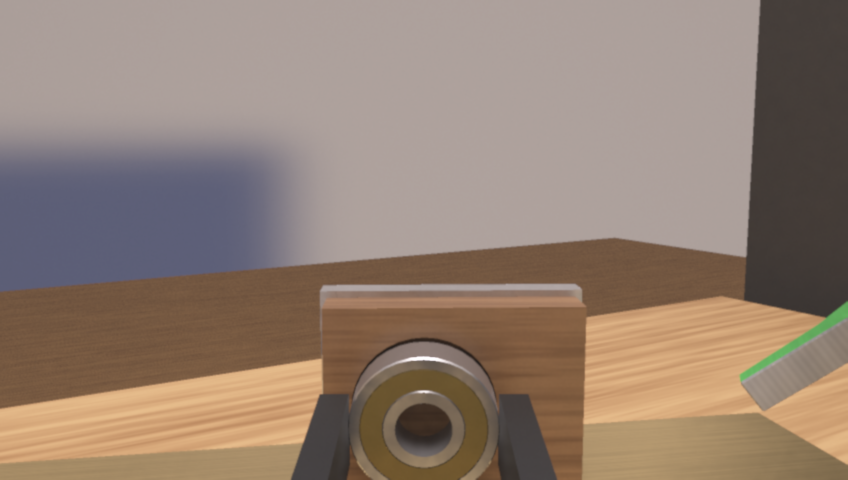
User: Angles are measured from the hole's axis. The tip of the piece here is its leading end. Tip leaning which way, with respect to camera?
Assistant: Toward the camera.

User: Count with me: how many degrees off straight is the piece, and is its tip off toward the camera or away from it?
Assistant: 4.0 degrees, toward the camera.

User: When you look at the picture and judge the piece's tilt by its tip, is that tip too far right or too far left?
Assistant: The tip is too far right.

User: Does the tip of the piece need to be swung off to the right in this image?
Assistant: No.

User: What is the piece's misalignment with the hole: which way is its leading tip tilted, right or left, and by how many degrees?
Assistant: Right, 2.3 degrees
